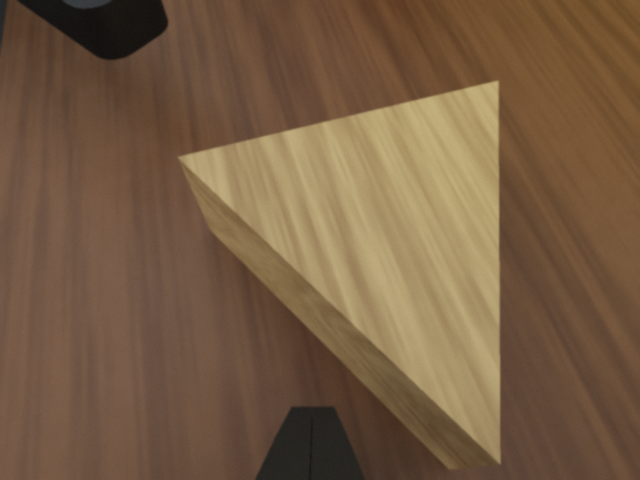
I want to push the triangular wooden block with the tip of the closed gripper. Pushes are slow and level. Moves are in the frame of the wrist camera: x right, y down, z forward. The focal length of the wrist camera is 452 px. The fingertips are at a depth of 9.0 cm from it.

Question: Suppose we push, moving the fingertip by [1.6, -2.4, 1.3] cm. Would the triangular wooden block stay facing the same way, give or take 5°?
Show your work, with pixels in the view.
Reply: The push goes from [313, 422] to [384, 294].
In the view, it goes mostly up.
The center of mass is at [376, 241]. Projected to the push's height, it's at [373, 253].
The push's line passes right of the center of mass.
Pushing up, right of the center of mass, turns it counterclockwise.
Answer: No.
